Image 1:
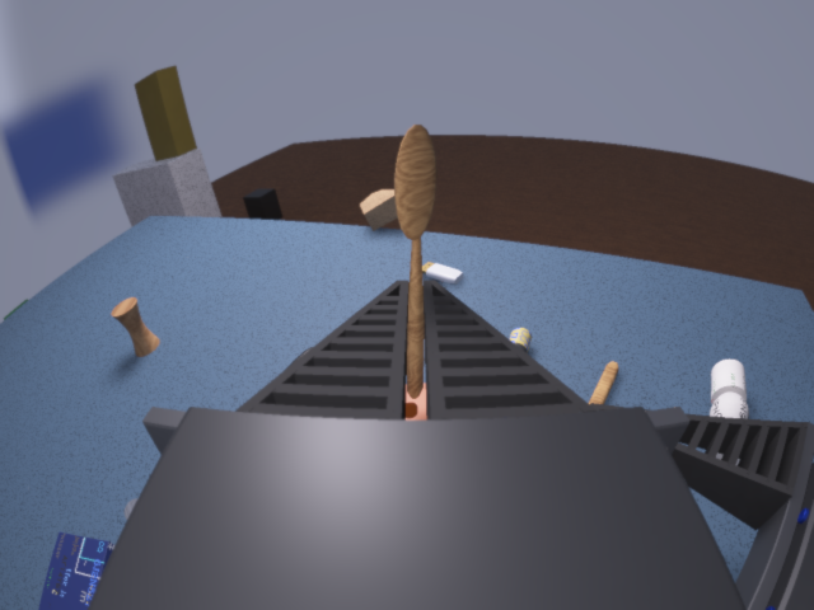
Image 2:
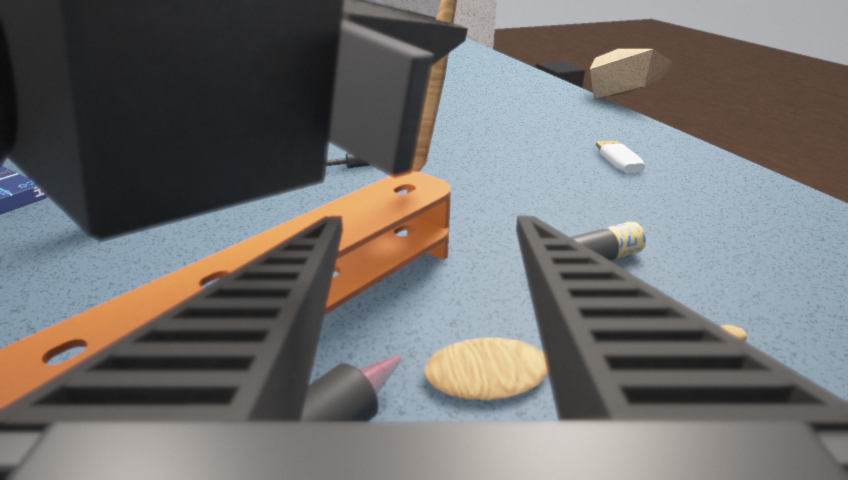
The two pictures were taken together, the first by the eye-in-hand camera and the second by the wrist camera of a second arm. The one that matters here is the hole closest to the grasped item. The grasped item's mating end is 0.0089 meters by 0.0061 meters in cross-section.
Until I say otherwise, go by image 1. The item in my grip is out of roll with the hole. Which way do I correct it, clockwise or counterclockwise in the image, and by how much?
Counterclockwise, by 30°.

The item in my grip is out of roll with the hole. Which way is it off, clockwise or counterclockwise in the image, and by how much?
Clockwise, by 30°.

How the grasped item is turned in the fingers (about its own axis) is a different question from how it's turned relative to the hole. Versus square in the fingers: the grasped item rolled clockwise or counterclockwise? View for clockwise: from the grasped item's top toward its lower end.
clockwise

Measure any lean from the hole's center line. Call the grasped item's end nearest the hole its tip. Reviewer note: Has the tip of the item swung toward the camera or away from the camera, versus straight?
The tip has swung 7° toward the camera.

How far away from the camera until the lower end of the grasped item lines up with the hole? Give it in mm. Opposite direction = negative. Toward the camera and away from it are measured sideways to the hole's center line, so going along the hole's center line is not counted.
-0.8

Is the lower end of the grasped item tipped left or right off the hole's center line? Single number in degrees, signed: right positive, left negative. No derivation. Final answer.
-9

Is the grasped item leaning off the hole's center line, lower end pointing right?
no

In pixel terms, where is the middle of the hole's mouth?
(409, 410)

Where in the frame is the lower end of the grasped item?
(415, 395)

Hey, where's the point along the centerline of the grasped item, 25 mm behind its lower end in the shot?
(415, 351)

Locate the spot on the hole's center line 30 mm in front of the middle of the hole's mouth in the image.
(400, 366)

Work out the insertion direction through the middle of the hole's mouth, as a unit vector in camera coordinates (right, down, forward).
[0.12, 0.82, 0.57]

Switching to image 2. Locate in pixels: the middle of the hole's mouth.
(404, 189)

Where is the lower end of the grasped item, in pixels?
(413, 170)

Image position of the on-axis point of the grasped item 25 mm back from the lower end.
(426, 109)

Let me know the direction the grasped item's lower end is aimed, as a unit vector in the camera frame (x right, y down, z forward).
[-0.21, 0.85, 0.48]

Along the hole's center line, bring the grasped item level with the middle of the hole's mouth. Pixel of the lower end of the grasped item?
(413, 190)

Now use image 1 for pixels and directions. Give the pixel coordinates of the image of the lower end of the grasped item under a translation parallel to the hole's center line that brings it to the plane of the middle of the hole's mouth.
(417, 407)
